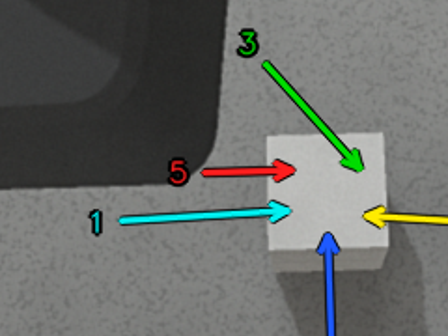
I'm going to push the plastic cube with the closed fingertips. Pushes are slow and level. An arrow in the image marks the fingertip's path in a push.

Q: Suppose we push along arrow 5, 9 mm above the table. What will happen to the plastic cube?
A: It slides, and turns clockwise by about 15° (seen from above).

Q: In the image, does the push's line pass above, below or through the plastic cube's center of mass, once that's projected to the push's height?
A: Above it

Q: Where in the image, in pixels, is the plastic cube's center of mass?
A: (326, 205)

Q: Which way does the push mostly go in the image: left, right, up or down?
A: right
